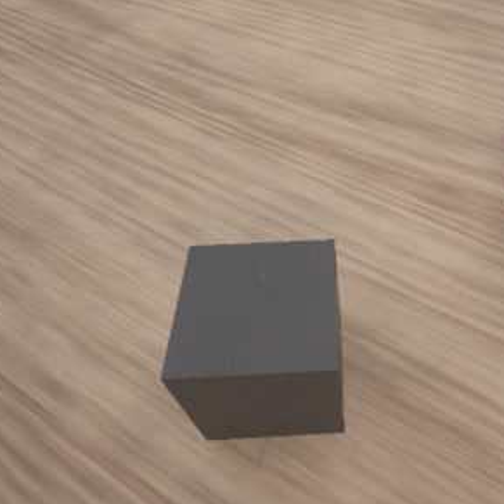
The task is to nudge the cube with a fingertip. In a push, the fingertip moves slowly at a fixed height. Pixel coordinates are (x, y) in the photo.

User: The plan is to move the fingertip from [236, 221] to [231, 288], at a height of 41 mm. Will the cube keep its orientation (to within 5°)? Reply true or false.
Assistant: false

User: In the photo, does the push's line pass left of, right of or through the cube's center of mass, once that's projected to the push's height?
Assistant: Left of it

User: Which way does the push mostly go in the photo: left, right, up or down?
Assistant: down
